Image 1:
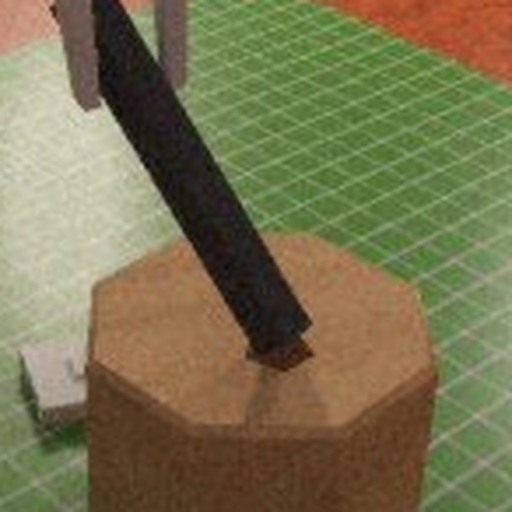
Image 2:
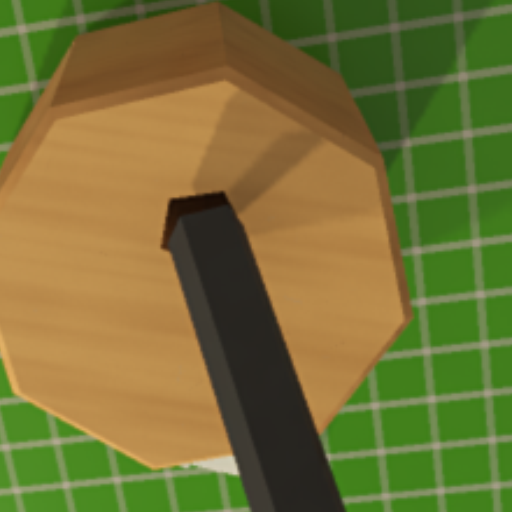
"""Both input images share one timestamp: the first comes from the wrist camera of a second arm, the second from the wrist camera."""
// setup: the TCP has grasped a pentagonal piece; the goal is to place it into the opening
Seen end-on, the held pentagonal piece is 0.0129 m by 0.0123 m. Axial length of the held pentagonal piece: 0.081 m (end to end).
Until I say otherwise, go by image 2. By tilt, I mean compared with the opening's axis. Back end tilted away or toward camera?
away
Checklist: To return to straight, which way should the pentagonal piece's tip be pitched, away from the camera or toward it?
The tip should be pitched 37° away from the camera.
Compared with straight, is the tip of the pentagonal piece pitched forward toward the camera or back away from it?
The tip is pitched forward toward the camera.
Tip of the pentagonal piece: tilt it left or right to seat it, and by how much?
Right by 14°
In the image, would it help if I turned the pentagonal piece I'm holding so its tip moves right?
Yes
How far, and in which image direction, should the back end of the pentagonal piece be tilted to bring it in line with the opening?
14° to the left
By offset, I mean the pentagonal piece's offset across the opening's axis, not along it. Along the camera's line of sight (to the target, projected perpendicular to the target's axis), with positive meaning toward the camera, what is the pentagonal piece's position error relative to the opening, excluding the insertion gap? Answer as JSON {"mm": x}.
{"mm": 2.4}
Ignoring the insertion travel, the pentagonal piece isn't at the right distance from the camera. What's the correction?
Move it farther from the camera.
